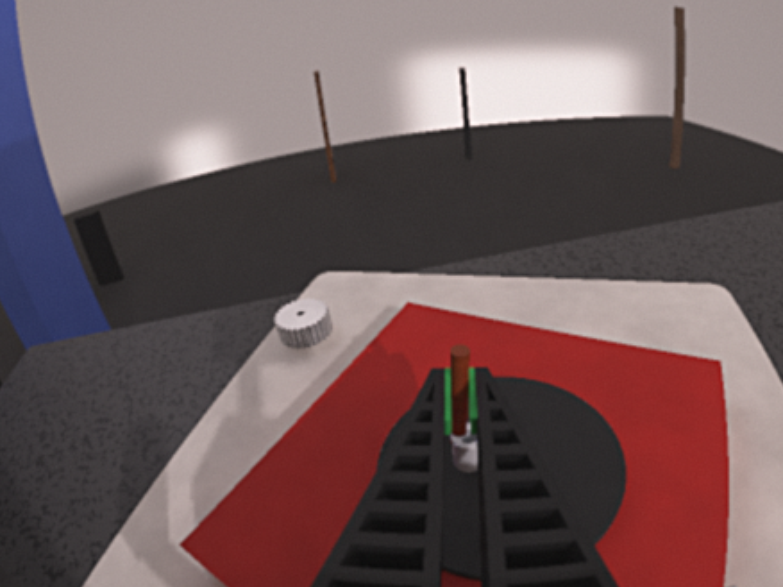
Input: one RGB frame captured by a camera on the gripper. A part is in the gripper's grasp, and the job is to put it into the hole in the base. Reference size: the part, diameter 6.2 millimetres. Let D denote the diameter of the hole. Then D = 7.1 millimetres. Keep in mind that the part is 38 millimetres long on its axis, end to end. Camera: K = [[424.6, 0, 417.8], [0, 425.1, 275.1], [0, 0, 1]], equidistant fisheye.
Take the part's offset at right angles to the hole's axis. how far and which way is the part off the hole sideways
3 mm left
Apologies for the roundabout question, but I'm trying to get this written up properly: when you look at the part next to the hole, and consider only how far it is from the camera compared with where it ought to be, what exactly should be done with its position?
Move it farther from the camera
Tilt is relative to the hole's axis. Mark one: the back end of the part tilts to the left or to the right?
right
